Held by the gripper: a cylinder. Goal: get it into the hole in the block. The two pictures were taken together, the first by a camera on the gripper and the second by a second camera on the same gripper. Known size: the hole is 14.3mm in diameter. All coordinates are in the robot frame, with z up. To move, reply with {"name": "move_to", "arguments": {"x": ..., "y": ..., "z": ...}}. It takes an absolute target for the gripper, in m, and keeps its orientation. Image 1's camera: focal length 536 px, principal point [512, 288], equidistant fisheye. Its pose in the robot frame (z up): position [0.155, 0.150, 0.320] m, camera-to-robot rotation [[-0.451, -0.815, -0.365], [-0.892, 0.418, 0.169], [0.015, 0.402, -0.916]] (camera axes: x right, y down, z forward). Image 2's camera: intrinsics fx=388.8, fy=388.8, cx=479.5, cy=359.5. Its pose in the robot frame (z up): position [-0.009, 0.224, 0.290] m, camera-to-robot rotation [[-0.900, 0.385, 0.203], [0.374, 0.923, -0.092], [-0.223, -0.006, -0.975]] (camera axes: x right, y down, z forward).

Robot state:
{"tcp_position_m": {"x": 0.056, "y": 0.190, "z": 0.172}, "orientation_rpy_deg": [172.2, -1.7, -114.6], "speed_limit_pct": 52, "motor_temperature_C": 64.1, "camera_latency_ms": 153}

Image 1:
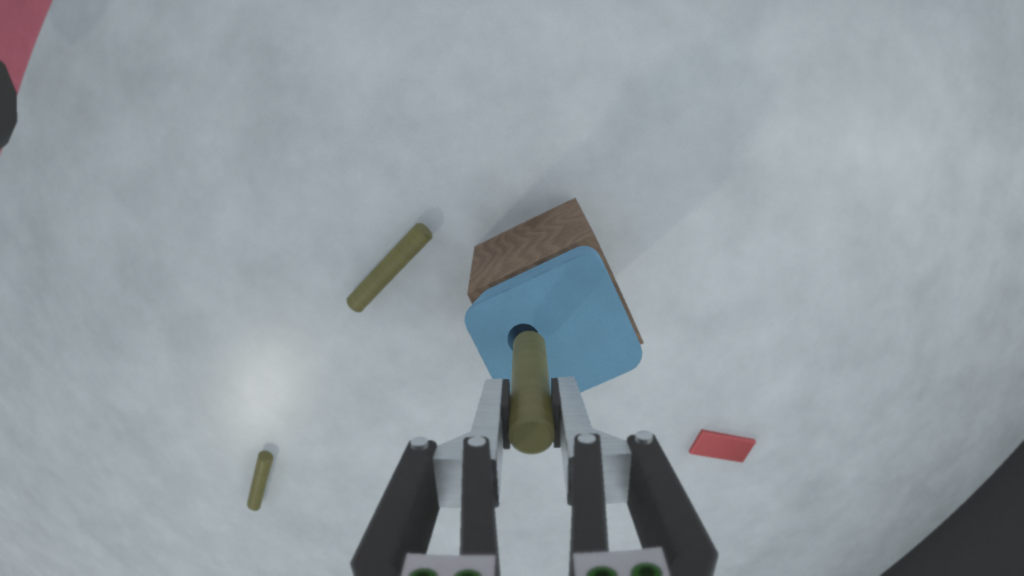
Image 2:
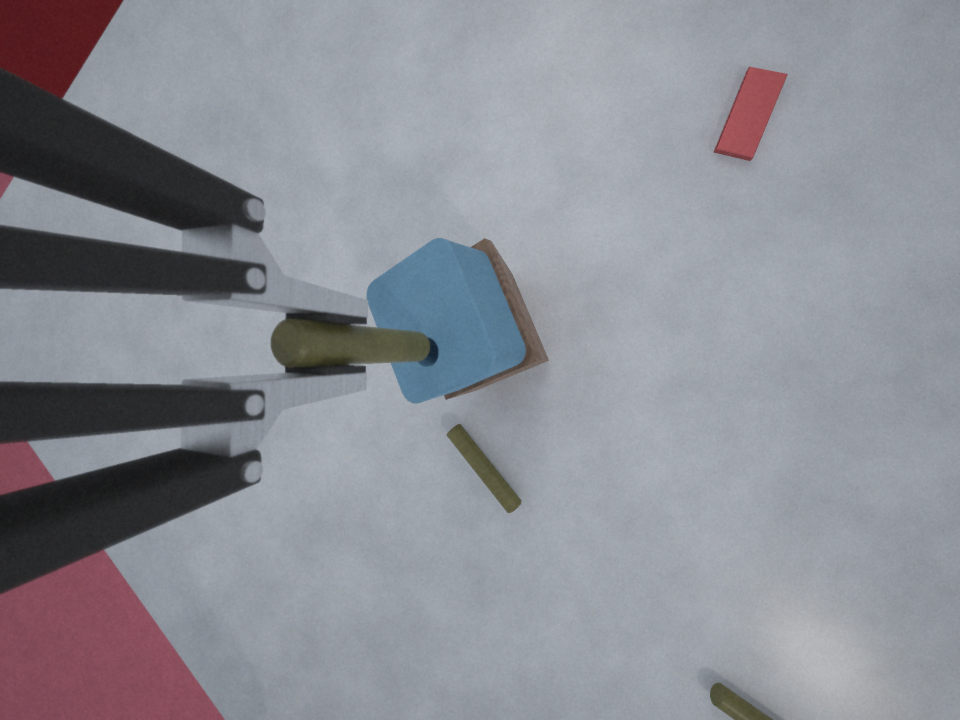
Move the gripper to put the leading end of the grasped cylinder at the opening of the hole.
{"name": "move_to", "arguments": {"x": 0.056, "y": 0.192, "z": 0.165}}
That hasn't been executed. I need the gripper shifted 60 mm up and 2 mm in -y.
{"name": "move_to", "arguments": {"x": 0.056, "y": 0.188, "z": 0.232}}
